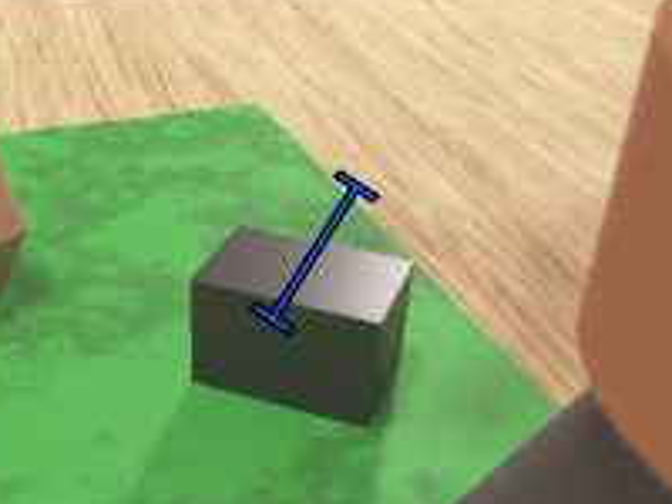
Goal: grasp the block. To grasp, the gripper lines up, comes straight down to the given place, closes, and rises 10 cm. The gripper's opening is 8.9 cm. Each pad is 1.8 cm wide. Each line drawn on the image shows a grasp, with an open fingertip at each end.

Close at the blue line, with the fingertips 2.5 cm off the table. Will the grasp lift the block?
No.
